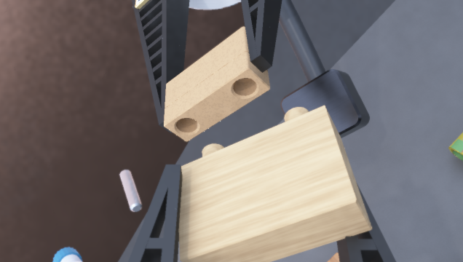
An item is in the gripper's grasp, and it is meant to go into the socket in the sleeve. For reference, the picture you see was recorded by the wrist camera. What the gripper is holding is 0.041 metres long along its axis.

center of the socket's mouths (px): (214, 108)
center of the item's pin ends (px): (253, 133)
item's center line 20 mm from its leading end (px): (262, 183)
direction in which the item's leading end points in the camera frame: [-0.07, -0.77, 0.63]
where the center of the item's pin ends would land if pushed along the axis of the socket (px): (248, 79)

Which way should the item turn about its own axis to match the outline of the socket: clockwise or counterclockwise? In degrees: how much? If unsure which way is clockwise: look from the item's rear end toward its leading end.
13° counterclockwise

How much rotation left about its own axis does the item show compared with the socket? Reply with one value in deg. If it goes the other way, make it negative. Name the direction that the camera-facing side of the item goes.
-13

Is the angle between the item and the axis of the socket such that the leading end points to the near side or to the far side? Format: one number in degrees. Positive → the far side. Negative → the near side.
2

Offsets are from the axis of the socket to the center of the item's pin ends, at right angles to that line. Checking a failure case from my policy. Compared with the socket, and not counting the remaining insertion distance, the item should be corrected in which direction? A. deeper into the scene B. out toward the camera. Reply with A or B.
A

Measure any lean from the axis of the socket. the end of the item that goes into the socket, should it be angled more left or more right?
right

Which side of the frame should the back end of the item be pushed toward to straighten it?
Left

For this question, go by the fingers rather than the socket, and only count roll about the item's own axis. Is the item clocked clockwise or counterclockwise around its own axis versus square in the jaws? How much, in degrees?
28° counterclockwise
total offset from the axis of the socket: 18 mm
